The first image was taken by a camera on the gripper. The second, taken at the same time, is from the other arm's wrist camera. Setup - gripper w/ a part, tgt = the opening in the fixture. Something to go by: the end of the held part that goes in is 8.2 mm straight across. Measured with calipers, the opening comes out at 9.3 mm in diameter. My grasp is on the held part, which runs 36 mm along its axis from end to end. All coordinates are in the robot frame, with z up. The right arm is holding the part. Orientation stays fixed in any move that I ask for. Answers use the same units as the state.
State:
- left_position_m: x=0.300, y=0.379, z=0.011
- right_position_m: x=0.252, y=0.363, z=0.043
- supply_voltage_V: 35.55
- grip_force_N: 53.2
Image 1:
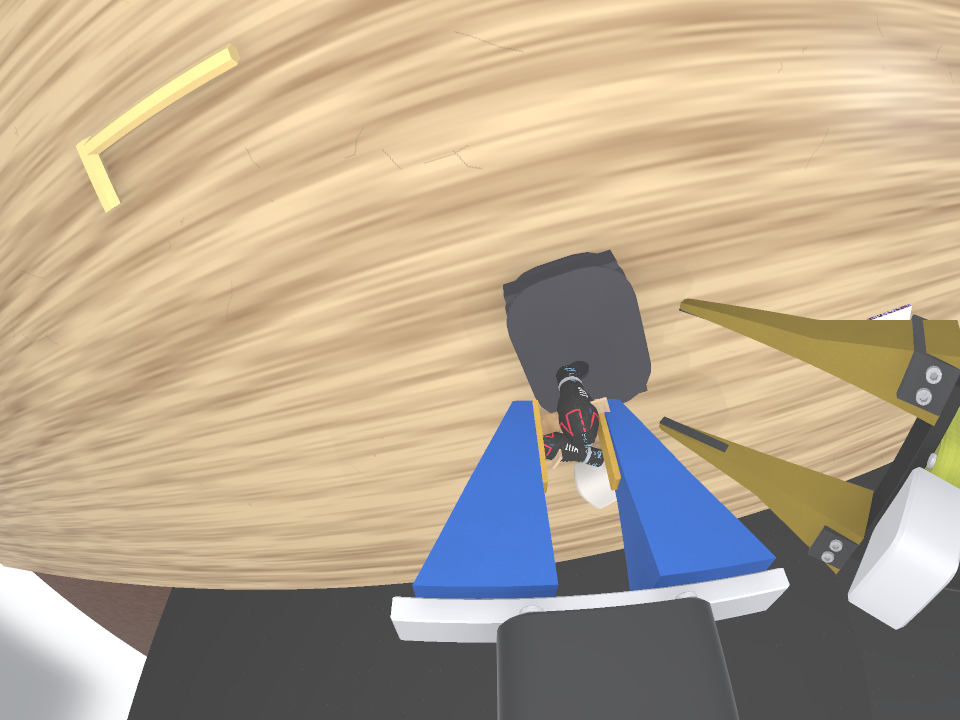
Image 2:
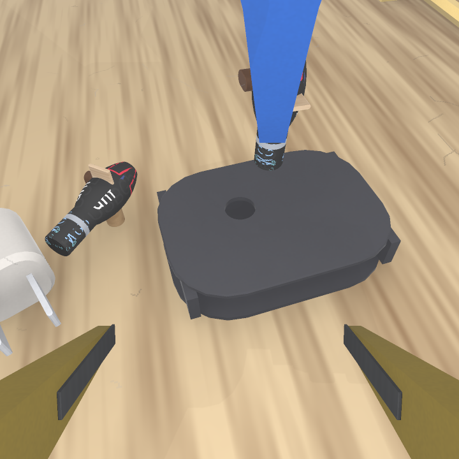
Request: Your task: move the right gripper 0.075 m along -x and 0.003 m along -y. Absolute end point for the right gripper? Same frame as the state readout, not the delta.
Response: x=0.177, y=0.360, z=0.043
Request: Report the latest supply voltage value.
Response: 35.55 V
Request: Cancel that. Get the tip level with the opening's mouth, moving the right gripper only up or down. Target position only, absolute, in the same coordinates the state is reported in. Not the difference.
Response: x=0.252, y=0.363, z=0.030
